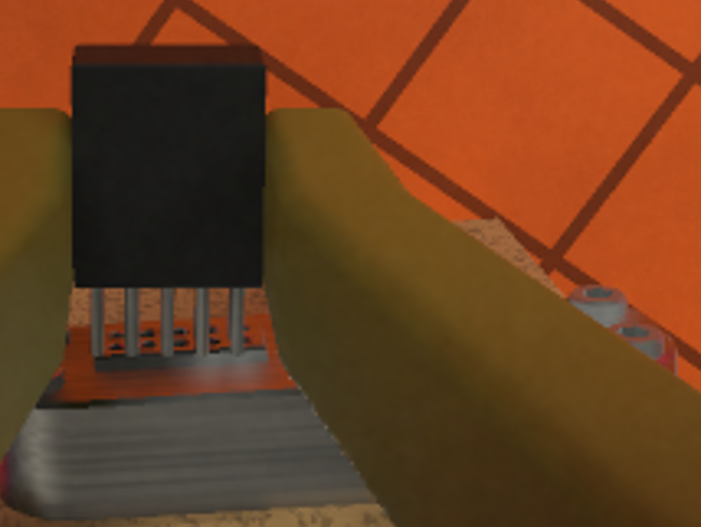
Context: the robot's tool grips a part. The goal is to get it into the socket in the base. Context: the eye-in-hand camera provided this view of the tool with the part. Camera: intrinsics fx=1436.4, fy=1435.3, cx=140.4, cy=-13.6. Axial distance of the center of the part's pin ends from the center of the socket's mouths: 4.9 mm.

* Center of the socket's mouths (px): [179, 337]
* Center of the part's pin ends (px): [166, 345]
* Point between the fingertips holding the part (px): [166, 191]
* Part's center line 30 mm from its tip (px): [167, 58]
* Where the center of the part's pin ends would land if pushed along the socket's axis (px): [169, 391]
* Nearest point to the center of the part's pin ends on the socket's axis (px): [176, 295]
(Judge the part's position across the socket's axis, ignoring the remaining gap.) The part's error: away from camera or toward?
Toward the camera.
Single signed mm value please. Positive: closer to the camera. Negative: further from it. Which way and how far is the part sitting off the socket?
14.8
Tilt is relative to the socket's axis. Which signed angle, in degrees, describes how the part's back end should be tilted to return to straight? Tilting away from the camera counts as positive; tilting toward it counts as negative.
+4°
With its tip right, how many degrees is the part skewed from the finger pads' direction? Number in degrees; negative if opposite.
0
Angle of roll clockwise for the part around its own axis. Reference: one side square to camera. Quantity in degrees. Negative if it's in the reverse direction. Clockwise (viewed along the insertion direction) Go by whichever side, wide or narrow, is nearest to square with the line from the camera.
-1
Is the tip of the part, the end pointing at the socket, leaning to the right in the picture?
No
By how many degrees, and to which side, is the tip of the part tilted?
4° to the left
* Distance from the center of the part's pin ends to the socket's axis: 14.9 mm
